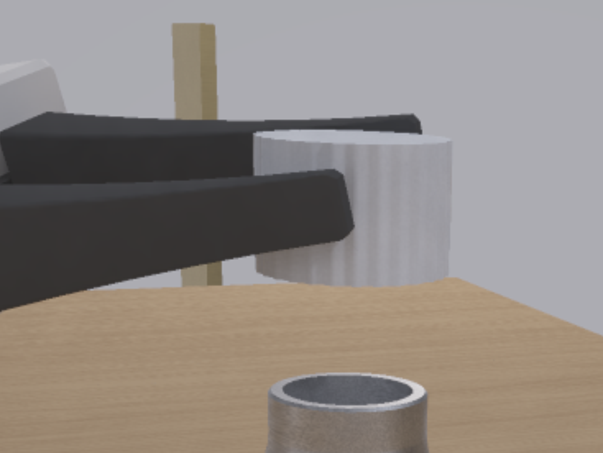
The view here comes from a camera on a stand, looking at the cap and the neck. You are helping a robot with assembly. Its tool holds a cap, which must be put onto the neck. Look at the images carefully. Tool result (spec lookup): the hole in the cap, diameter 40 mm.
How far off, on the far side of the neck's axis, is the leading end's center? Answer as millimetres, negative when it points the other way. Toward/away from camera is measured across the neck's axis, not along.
-2.5
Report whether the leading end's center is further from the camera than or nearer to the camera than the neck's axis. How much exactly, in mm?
Nearer, 2.5 mm
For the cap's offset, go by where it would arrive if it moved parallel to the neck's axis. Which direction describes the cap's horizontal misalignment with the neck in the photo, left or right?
Right
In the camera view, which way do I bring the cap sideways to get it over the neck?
To the left
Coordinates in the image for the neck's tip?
x=348, y=389
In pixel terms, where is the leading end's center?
x=352, y=270
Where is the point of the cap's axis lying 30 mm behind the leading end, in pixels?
x=353, y=137
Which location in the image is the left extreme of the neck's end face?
x=270, y=388
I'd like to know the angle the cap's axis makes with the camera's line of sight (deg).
81°
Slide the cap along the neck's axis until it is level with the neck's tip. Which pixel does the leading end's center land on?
x=352, y=391
